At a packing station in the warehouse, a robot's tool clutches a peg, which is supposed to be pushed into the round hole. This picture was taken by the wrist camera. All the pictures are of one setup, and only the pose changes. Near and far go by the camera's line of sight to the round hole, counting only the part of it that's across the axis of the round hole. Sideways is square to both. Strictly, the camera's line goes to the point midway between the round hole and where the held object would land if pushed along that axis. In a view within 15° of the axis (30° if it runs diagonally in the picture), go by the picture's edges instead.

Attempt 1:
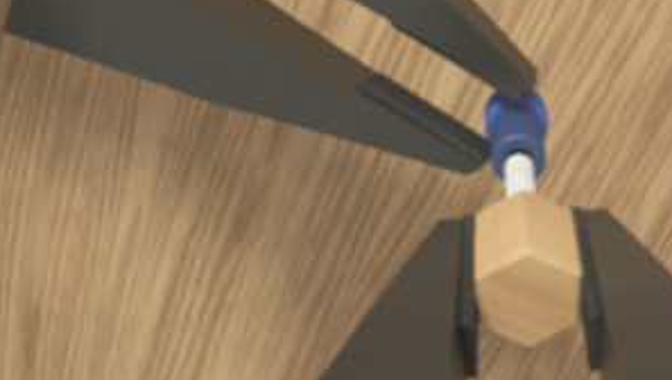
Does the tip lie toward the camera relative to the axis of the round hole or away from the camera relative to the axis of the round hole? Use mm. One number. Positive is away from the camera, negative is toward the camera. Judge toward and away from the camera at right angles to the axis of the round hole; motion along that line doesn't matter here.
0
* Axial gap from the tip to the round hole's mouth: 3 mm

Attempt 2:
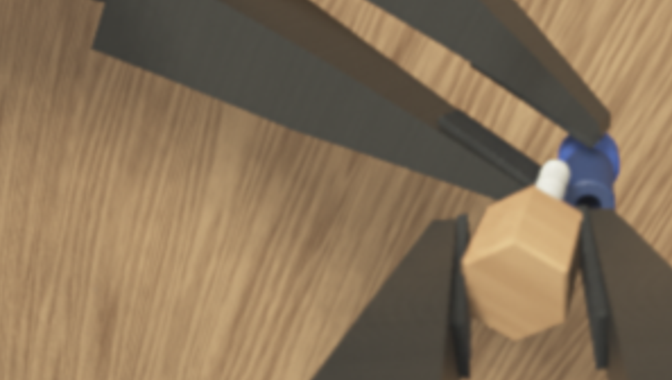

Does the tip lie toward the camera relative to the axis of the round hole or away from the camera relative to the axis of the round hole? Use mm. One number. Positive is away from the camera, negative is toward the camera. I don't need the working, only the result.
-9
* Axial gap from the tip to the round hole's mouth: 3 mm

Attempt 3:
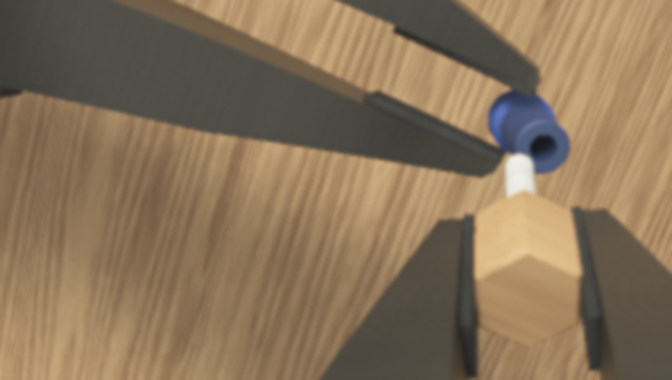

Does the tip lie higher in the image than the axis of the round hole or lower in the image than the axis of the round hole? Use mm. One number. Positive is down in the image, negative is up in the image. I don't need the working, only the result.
3
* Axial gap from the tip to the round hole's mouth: 1 mm

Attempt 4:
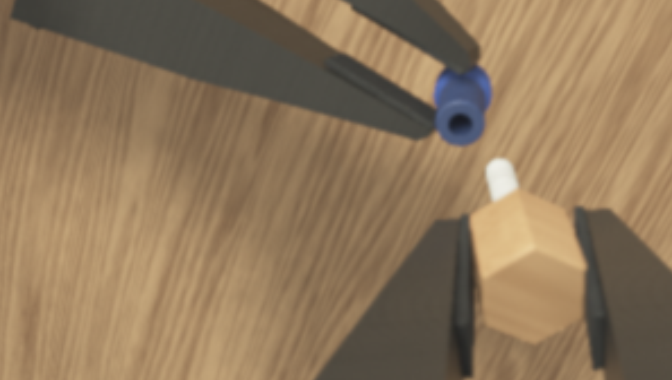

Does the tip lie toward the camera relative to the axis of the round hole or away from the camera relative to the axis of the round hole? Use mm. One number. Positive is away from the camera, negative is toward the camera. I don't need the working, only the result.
-1
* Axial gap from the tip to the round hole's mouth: 28 mm

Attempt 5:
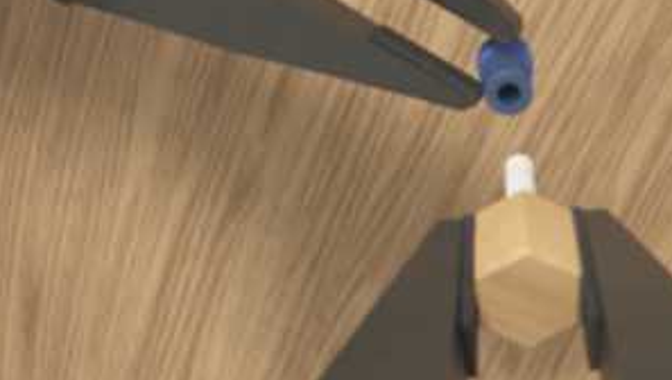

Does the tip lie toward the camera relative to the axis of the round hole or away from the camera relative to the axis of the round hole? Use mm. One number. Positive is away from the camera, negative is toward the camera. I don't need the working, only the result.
3
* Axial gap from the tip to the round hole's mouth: 33 mm

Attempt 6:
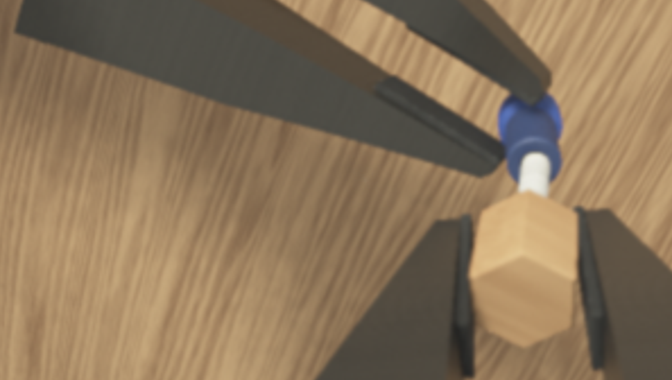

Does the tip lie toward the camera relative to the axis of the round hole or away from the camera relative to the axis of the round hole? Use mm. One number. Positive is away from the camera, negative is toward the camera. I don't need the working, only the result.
-1
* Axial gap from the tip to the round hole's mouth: 3 mm

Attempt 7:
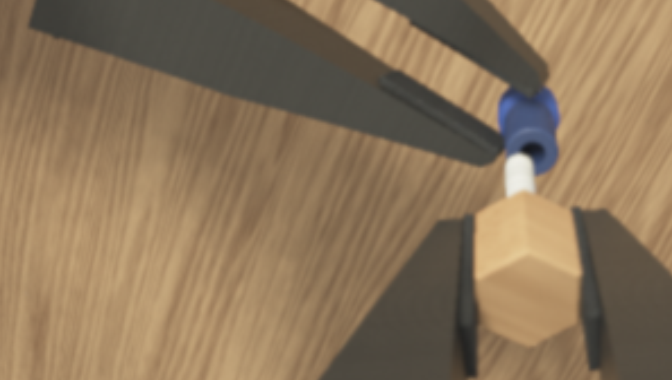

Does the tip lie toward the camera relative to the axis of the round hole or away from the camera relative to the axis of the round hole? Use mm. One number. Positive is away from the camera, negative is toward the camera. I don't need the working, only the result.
-2
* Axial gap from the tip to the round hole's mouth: 10 mm

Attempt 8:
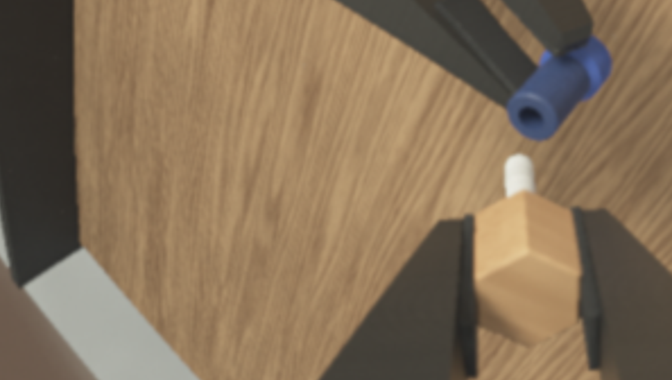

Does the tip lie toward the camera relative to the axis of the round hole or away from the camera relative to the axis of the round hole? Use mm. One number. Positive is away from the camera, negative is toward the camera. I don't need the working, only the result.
5
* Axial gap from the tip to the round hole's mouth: 8 mm
